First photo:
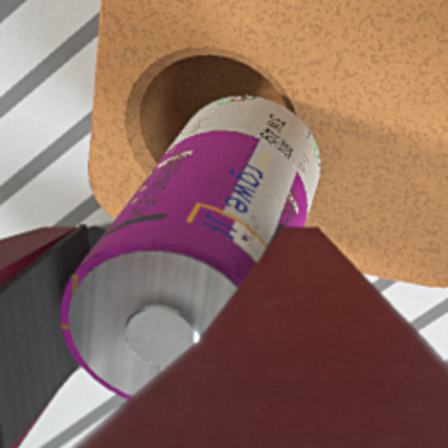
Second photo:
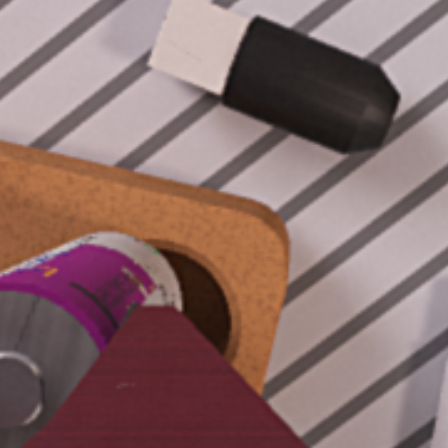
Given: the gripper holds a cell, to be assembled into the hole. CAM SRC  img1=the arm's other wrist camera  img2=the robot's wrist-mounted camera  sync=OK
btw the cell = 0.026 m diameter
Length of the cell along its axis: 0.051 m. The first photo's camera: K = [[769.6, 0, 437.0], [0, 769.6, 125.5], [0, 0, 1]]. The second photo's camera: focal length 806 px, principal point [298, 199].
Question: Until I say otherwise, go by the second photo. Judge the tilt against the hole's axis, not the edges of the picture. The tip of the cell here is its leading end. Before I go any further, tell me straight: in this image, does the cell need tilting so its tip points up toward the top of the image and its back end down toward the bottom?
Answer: Yes

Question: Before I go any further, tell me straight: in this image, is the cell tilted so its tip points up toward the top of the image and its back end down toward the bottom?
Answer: No

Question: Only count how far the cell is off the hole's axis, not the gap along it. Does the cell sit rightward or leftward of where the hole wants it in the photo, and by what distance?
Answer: Leftward, 7.3 mm

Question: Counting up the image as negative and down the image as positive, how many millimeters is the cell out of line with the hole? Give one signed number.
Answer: -4.9 mm
